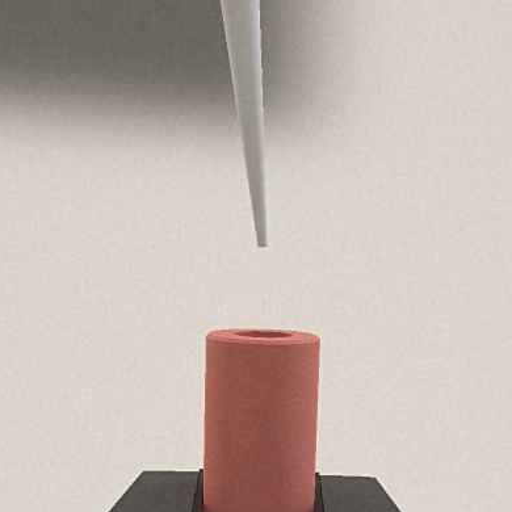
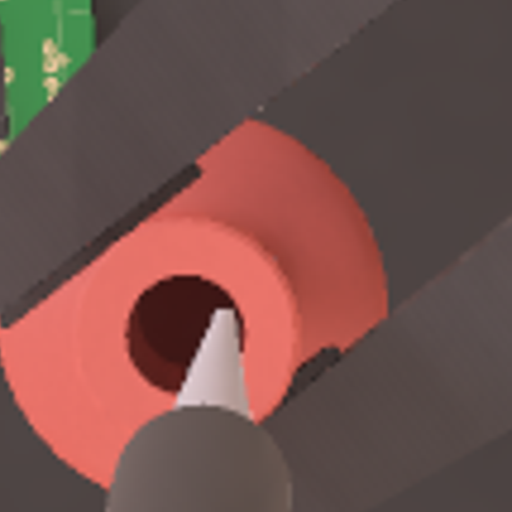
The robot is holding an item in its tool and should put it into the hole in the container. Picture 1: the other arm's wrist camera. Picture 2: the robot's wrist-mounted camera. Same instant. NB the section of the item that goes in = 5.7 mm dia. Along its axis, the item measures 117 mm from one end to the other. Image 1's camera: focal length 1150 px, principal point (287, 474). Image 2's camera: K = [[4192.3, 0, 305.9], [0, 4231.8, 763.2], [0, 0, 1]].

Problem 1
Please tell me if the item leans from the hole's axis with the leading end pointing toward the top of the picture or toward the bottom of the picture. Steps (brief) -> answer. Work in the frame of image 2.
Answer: Leading end at (224, 317)
30 mm back along its center line: (208, 442)
If it were straight, that would be at (225, 338)
The difference has a component of 104.9 px toward the bottom of the picture
At about 20.05 px/mm, that's 104.9 / 20.05 = 5.2 mm
Its tail end leans asin(5.2 / 30) = 10° that way, so its leading end points toward the top of the picture
Answer: up
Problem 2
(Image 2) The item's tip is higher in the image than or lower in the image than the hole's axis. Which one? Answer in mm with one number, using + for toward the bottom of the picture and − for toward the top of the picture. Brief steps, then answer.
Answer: Leading end at (224, 317), hole at (185, 335)
Gap along the axis ≈ 10.4 mm
Pushed straight in, it lands at (224, 311)
Its miss has a component of 23.5 px toward the top of the picture
Scale that way ≈ 16.94 px/mm
Offset = 23.5 / 16.94 = 1.4 mm
Answer: -1.4
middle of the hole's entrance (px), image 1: (263, 334)
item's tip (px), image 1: (262, 246)
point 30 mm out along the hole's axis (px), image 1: (270, 71)
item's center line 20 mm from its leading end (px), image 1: (246, 69)
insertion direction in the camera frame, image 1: [-0.03, 0.97, 0.22]
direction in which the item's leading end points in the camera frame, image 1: [0.09, 0.99, 0.10]
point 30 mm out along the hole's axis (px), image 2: (180, 357)
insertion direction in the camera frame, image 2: [-0.02, -0.14, 0.99]
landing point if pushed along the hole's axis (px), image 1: (260, 336)
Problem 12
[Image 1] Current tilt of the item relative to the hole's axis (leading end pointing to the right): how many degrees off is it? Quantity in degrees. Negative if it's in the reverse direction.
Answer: 7
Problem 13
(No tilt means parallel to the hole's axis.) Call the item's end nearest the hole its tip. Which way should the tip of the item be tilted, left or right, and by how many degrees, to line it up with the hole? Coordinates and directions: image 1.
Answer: Left, 7 degrees
